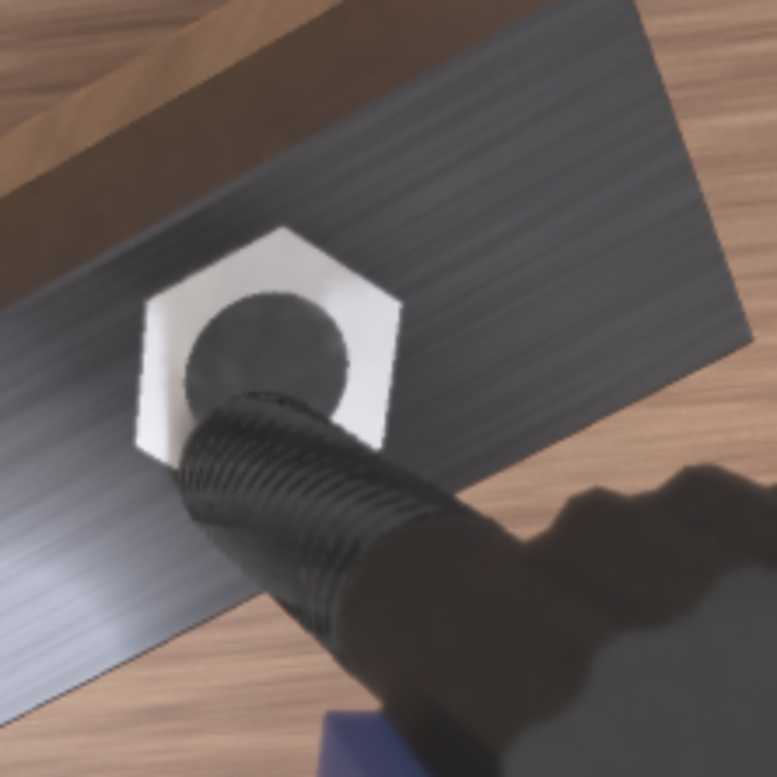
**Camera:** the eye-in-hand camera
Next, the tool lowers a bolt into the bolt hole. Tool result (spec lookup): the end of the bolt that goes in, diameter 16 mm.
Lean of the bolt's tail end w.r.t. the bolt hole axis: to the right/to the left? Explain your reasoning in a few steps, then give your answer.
Tip at (251, 467)
50 mm back along its center line: (459, 630)
If it were straight, that would be at (407, 633)
The difference has a component of 52.3 px to the right
At about 13.46 px/mm, that's 52.3 / 13.46 = 3.9 mm
Its tail end leans asin(3.9 / 50) = 4° that way, so its tip points to the left
Answer: Right

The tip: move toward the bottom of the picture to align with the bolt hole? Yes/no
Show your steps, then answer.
Tip at (251, 467), bolt hole at (266, 375)
Gap along the axis ≈ 2.9 mm
Pushed straight in, it lands at (245, 460)
Its miss has a component of 85.9 px toward the bottom of the picture
Scale that way ≈ 9.96 px/mm
Offset = 85.9 / 9.96 = 8.6 mm
Answer: No

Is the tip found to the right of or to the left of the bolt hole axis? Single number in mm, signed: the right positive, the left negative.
-1.3

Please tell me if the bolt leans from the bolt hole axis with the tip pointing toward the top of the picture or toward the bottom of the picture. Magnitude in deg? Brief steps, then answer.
Tip at (251, 467)
50 mm back along its center line: (459, 630)
If it were straight, that would be at (407, 633)
The difference has a component of 2.5 px toward the top of the picture
At about 12.9 px/mm, that's 2.5 / 12.9 = 0.2 mm
Its tail end leans asin(0.2 / 50) = 0° that way
Answer: 0°
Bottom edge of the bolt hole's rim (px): (258, 456)
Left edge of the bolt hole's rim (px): (184, 375)
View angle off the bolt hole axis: 18°
